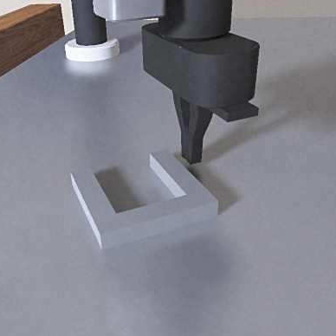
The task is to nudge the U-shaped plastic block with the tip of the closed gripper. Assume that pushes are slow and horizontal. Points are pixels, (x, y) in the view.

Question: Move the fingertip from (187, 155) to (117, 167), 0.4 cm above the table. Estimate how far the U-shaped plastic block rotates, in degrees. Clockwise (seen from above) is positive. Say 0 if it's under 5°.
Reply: -33
